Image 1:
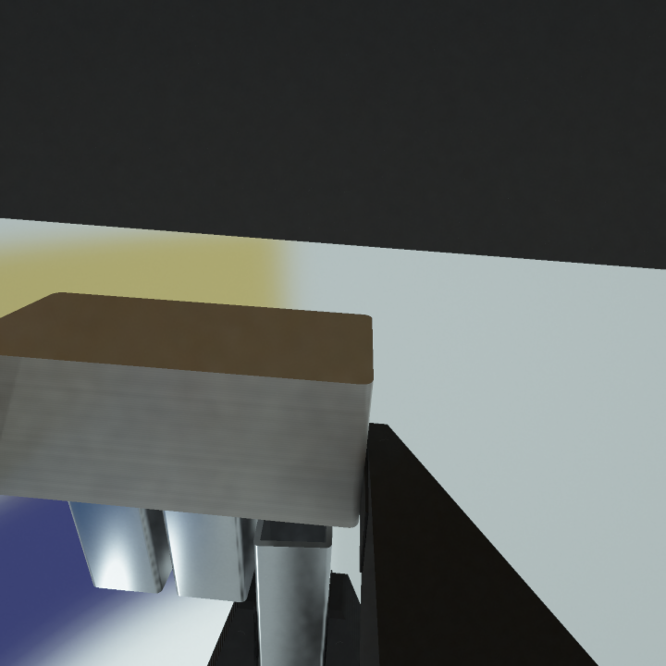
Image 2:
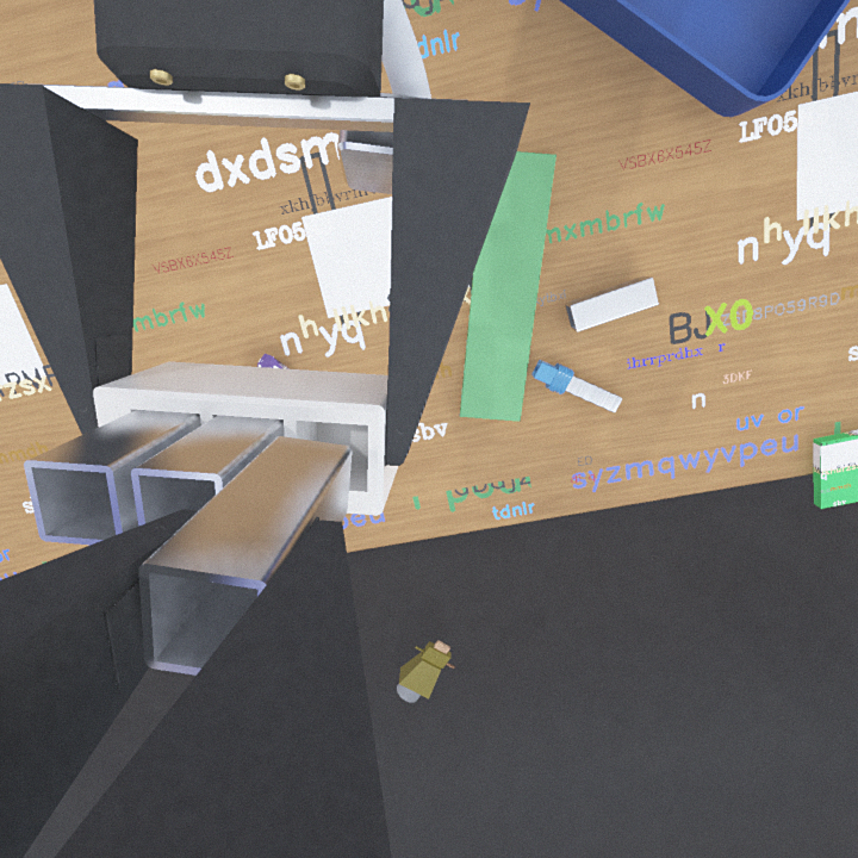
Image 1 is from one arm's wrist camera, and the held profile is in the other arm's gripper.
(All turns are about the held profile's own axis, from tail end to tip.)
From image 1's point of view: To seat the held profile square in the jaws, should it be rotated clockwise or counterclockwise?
clockwise
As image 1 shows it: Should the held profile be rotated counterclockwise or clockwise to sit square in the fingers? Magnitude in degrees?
4° clockwise
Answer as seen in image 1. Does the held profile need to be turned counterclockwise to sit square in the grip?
no
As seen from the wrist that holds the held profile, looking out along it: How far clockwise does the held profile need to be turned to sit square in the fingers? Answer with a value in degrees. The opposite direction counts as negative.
-4
